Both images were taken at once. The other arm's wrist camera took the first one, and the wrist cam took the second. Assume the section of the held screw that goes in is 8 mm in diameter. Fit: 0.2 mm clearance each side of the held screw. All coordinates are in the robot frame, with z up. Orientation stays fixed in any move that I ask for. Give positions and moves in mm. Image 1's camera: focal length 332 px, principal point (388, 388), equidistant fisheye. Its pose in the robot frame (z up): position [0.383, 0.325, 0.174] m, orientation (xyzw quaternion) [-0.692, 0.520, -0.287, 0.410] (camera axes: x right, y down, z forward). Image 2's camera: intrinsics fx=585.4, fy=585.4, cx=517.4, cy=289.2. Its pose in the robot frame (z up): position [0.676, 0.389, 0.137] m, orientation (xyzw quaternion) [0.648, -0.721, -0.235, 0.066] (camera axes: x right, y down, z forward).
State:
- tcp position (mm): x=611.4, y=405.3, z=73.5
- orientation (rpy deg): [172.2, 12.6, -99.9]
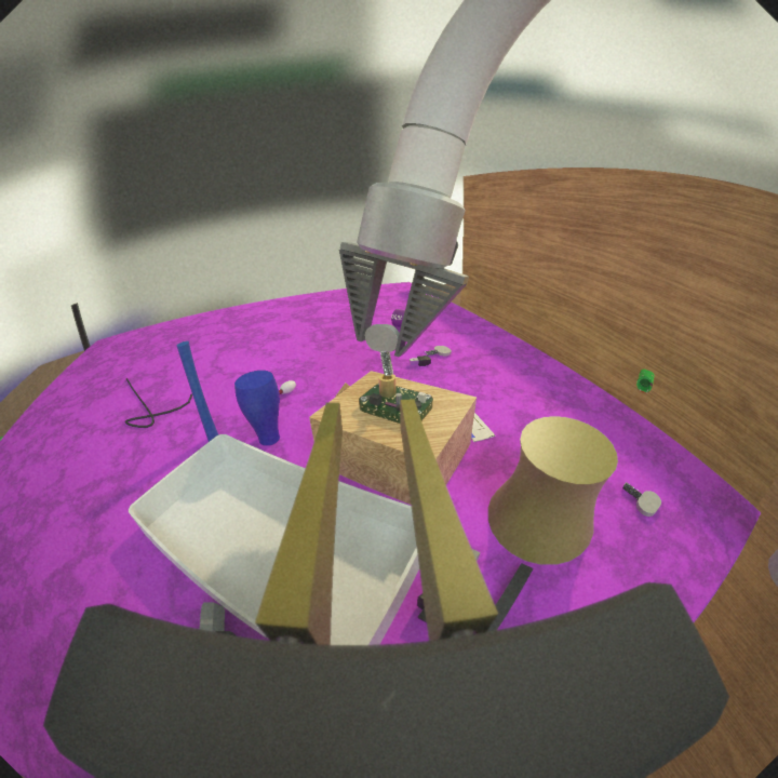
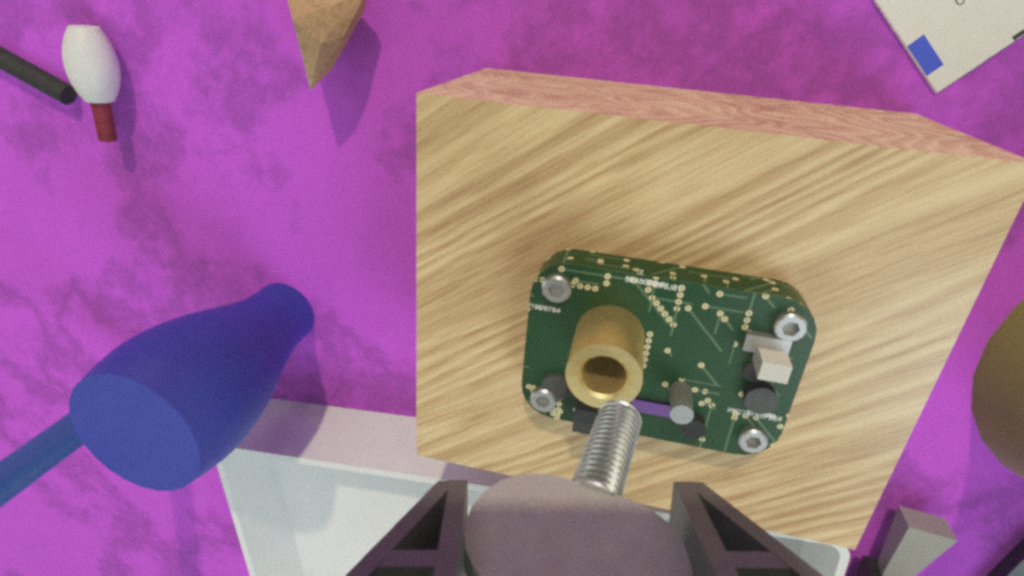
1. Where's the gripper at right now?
x=611.4, y=405.3, z=73.5
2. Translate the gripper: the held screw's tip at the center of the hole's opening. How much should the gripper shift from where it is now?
x=4.7, y=3.0, z=-5.8
